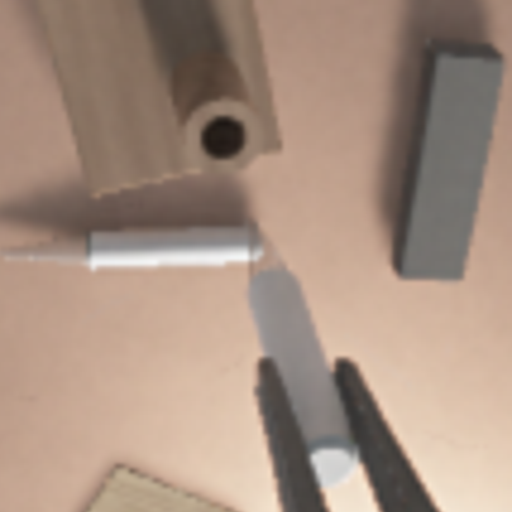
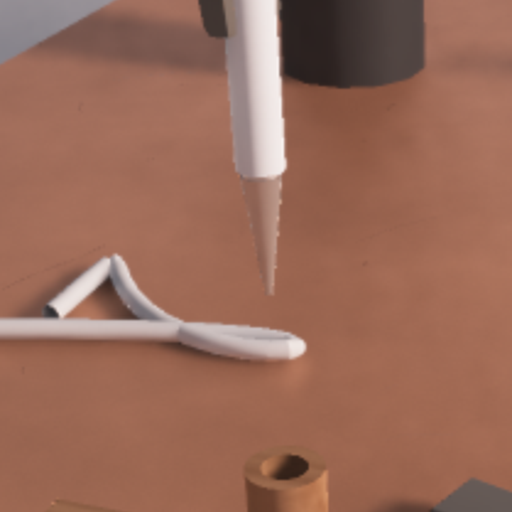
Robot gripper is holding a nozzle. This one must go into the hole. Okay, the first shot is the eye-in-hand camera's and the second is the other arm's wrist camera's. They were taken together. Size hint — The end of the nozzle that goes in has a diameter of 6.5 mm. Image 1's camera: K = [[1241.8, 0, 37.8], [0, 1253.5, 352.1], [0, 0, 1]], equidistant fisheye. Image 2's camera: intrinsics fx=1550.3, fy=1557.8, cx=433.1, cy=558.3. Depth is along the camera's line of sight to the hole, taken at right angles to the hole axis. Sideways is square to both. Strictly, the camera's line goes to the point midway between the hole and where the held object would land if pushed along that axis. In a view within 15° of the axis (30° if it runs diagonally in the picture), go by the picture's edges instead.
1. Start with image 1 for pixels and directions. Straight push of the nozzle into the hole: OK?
Yes. It's lined up and straight, so guide it straight in.
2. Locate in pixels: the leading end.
(251,220)
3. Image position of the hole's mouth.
(223,137)
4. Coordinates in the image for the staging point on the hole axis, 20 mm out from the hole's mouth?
(240,188)
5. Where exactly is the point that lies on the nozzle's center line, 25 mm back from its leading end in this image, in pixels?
(279,309)
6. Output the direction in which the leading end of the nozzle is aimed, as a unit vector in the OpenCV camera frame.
[0.00, -0.55, 0.83]
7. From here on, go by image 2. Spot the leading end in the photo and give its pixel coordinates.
(268,293)
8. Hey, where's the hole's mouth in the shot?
(284,467)
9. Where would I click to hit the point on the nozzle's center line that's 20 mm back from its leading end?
(260,171)
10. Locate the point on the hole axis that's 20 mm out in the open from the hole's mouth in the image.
(277,361)
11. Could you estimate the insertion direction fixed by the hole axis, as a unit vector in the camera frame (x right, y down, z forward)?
[0.01, 0.82, 0.58]
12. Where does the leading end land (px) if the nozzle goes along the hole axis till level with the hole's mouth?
(281,466)
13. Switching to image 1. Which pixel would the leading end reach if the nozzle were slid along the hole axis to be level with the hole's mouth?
(223,134)
